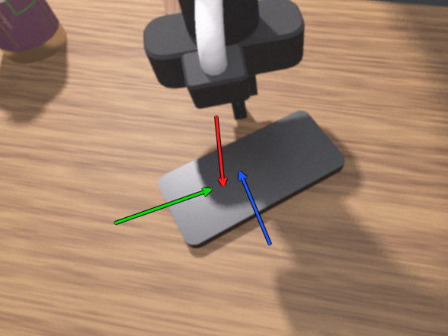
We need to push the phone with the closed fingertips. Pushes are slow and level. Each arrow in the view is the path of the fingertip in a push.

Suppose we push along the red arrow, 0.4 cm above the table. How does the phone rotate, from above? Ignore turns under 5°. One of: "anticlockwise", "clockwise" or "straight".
anticlockwise
